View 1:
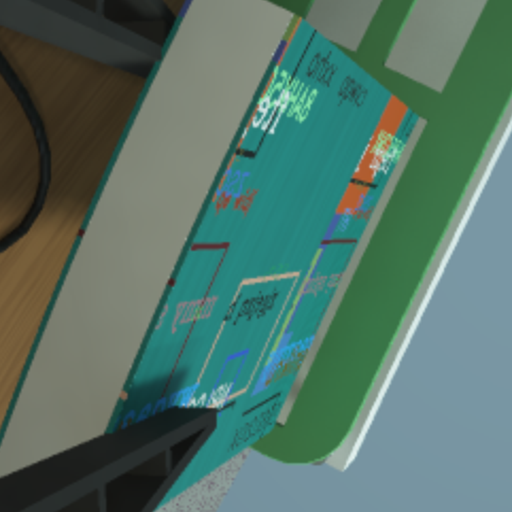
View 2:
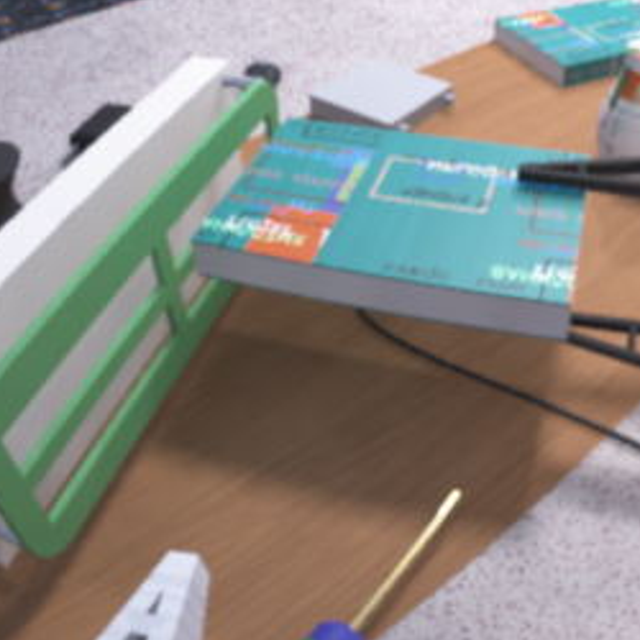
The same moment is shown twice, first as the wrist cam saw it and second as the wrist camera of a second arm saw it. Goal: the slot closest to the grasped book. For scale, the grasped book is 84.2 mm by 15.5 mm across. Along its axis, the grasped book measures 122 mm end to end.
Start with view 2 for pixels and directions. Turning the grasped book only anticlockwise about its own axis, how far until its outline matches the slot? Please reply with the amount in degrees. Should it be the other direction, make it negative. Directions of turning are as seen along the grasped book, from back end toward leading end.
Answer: 0

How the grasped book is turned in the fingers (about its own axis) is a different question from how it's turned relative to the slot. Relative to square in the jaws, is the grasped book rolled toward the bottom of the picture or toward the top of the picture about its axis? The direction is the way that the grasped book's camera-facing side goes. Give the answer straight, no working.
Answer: Up
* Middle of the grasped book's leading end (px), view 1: (314, 261)
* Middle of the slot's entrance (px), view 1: (323, 261)
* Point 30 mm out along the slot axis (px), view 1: (294, 264)
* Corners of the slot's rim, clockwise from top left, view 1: (368, 91), (427, 120), (282, 428), (225, 397)
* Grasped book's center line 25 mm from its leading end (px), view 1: (289, 264)
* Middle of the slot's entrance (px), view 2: (226, 184)
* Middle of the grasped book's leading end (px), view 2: (246, 188)
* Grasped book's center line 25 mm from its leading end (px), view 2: (308, 199)
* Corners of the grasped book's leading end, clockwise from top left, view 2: (287, 117), (291, 149), (198, 275), (190, 238)
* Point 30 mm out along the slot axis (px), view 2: (300, 197)
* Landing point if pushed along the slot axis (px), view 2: (226, 185)
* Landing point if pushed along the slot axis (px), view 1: (321, 260)

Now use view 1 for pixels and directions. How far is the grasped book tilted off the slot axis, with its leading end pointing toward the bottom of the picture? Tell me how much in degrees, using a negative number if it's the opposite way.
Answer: 0

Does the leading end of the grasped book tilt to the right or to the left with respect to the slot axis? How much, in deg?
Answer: 0 deg

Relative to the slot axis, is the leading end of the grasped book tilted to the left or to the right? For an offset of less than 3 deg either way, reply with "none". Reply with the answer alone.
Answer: none
